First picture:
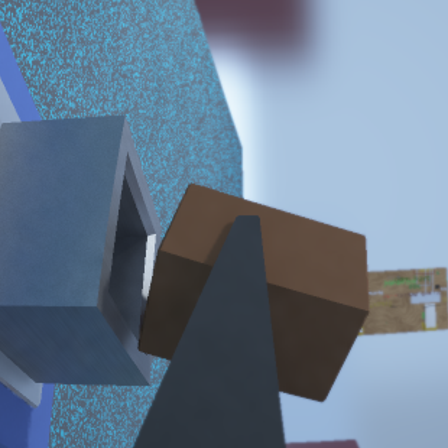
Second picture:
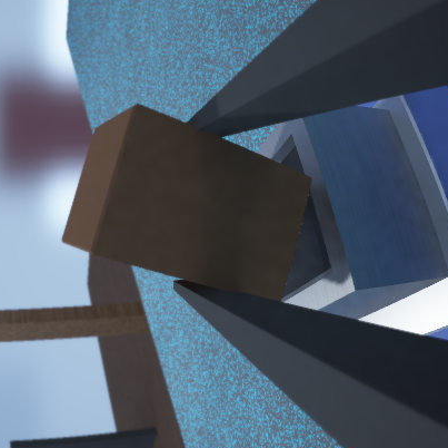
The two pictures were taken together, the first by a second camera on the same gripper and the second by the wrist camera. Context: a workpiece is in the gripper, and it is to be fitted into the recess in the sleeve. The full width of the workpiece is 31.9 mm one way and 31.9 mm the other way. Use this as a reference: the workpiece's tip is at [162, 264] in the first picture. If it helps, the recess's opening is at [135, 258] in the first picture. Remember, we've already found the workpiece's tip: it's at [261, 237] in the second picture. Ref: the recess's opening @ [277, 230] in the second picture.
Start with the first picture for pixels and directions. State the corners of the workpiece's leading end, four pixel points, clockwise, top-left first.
[188, 184], [166, 275], [137, 347], [157, 249]
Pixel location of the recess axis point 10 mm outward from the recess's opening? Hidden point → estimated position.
[173, 257]
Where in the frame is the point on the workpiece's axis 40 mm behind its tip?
[314, 309]
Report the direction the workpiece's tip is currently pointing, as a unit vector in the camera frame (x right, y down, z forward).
[-0.95, -0.29, -0.09]
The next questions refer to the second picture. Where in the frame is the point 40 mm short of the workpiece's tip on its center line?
[126, 191]
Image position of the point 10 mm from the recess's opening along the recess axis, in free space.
[247, 231]
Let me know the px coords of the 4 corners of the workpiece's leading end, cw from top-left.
[245, 185], [311, 180], [280, 302], [218, 284]
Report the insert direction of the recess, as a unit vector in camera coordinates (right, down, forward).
[0.98, -0.03, 0.22]
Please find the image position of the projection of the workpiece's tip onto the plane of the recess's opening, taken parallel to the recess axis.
[287, 236]
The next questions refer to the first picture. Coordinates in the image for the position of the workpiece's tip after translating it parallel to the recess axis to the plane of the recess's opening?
[131, 265]
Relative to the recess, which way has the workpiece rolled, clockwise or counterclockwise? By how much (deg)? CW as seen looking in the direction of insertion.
clockwise, 26°
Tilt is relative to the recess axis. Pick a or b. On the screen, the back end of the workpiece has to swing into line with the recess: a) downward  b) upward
b
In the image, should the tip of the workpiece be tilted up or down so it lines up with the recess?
down
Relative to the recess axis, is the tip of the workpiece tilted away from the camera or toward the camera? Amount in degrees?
toward, 6°
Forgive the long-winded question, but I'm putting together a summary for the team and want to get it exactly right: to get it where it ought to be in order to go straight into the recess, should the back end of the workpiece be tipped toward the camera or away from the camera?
Toward
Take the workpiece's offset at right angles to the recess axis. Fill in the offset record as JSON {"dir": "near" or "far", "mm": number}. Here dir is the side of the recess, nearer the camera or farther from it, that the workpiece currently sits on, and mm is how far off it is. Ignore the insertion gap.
{"dir": "near", "mm": 5.1}
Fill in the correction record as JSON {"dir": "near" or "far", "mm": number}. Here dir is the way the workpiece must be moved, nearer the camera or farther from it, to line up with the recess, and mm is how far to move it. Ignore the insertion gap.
{"dir": "far", "mm": 5.1}
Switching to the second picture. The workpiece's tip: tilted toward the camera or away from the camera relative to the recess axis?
away
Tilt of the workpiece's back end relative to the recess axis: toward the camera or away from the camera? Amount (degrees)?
toward, 8°
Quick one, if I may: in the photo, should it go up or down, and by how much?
Up, 1.8 mm
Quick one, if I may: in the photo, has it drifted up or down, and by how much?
Down, 1.8 mm
